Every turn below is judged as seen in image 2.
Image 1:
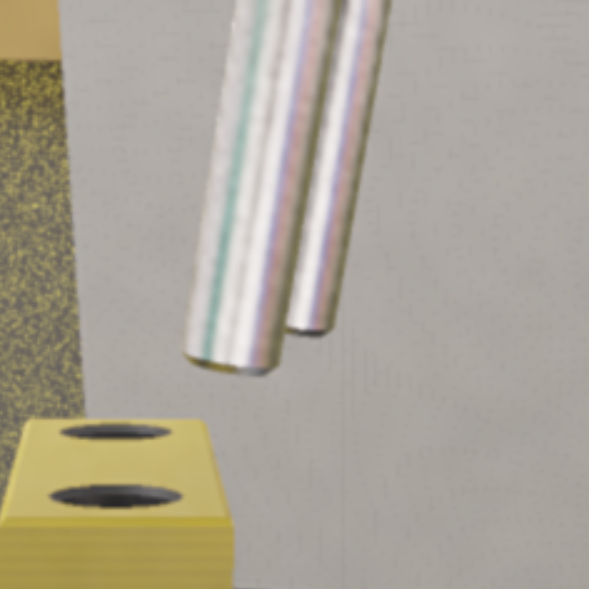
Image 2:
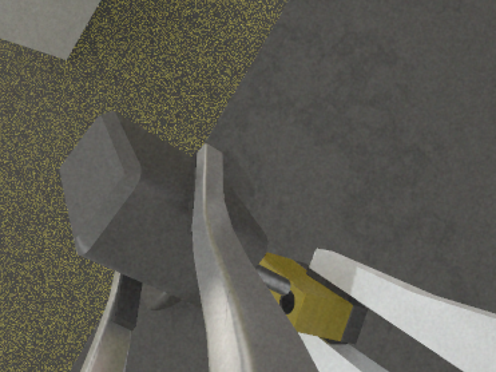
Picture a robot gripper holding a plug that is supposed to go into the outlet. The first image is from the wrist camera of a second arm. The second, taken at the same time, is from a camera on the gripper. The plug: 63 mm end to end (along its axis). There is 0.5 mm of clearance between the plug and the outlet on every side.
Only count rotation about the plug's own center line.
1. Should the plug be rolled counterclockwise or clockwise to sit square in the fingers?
clockwise
